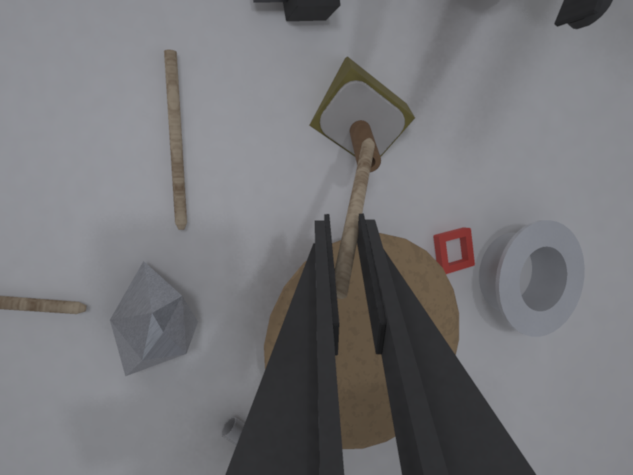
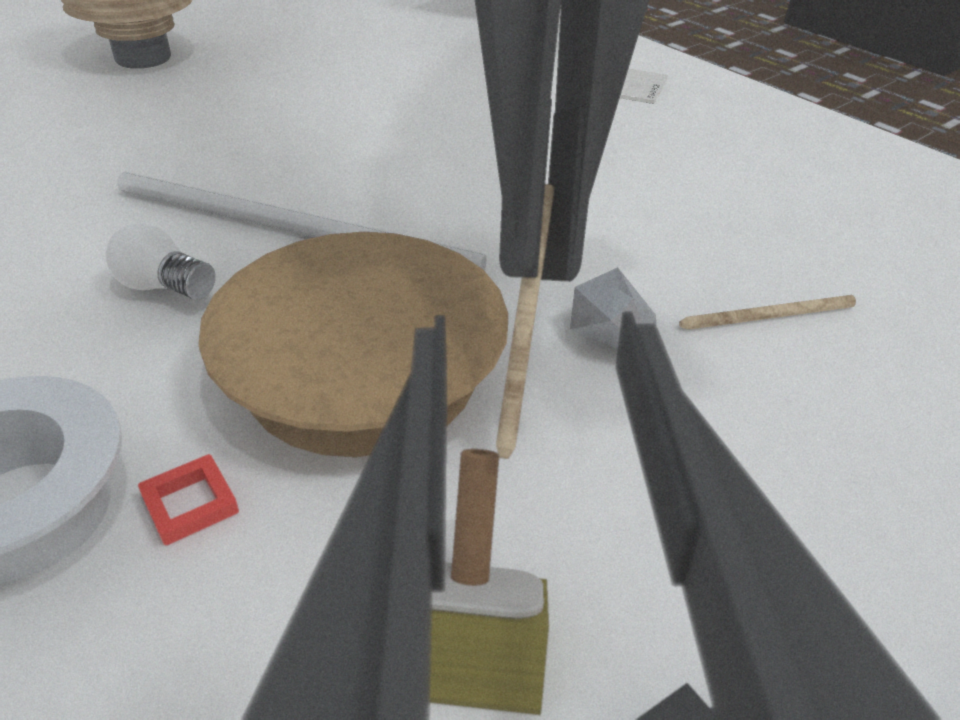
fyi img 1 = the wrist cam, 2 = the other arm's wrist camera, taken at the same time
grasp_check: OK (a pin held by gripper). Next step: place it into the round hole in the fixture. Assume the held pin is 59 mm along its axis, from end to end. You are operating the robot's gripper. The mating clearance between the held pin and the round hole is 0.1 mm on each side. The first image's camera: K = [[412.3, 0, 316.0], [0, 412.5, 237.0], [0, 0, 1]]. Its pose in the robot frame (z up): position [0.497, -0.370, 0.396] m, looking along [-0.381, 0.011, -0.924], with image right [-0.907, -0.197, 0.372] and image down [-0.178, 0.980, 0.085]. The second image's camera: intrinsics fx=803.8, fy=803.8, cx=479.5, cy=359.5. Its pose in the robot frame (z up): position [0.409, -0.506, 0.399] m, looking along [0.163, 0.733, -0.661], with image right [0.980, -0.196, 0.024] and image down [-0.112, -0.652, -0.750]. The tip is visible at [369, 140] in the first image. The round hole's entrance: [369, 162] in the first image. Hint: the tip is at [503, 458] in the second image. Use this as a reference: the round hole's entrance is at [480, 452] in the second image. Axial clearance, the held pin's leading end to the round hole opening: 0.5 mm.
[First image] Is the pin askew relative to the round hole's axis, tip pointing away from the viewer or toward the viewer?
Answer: Toward
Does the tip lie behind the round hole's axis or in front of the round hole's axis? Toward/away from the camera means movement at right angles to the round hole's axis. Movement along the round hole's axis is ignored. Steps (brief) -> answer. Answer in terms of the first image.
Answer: The first image: tip at [369, 140], round hole at [369, 162]
The second image: tip at [503, 458], round hole at [480, 452]
Let g be the gap along the axis, d the offset away from the first image's camera, and s the offset to the right in the first image
s ≈ 2.0 mm
In the first image it looks -6.5 mm out along the axis: 0.46 g + 0.89 d - 0.01 s = -6.5
In the second image it looks -0.8 mm out along the axis: 0.98 g + 0.12 d - 0.16 s = -0.8
Solving: g = 0.4 mm, d = -7.5 mm
So: In front
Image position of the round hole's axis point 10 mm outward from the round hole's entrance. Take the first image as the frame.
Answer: [373, 176]
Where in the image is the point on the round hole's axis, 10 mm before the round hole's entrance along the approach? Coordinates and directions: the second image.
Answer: [484, 404]
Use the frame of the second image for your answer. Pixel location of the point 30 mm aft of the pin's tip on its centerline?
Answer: [525, 315]
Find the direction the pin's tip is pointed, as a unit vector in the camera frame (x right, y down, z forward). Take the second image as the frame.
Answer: [-0.16, 0.96, -0.22]
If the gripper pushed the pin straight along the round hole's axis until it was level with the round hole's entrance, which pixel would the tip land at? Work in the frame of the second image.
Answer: [503, 460]
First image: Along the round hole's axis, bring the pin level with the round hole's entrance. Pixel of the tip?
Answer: [369, 140]
